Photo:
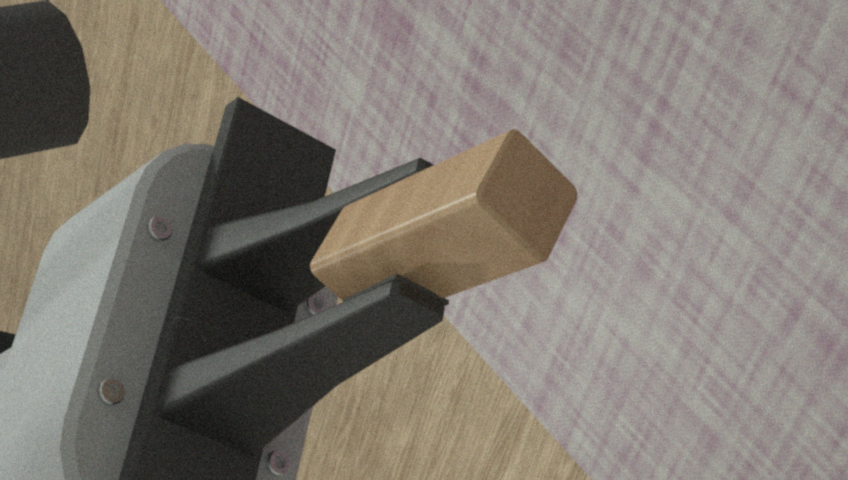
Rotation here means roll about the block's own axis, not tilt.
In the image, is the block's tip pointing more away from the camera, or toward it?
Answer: toward

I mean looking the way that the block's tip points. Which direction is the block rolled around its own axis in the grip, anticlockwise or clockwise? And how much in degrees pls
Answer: 16 degrees anticlockwise

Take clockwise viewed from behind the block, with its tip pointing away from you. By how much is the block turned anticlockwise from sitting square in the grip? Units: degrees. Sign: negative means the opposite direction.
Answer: +16
